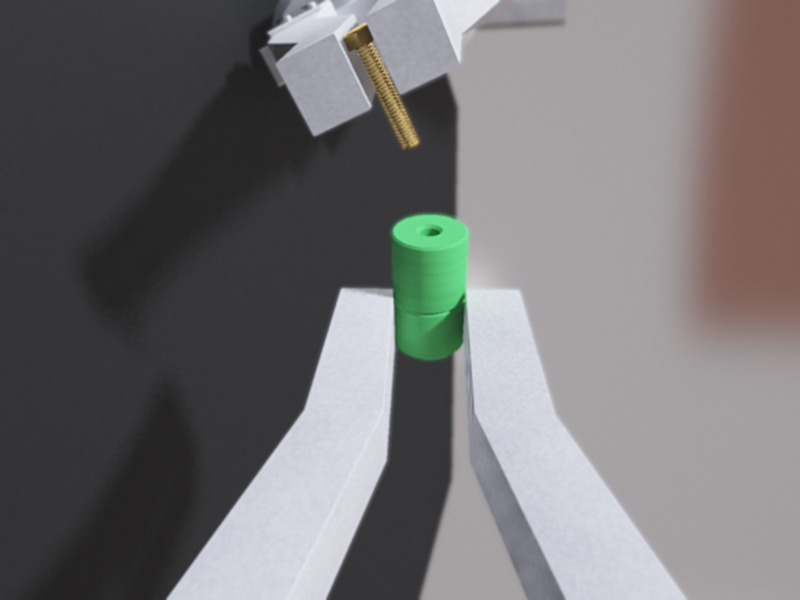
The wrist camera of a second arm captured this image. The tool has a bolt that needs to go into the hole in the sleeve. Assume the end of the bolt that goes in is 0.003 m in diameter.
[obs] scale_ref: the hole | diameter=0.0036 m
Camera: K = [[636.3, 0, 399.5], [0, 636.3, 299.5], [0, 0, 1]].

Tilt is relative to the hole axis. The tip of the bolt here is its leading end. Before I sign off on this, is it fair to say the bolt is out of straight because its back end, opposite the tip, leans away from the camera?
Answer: Yes

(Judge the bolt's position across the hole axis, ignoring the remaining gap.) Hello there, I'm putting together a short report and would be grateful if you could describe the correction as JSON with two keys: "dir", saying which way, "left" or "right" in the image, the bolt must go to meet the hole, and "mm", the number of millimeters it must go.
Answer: {"dir": "right", "mm": 3.0}

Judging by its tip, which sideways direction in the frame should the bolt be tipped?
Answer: Left

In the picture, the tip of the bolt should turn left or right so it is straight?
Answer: left
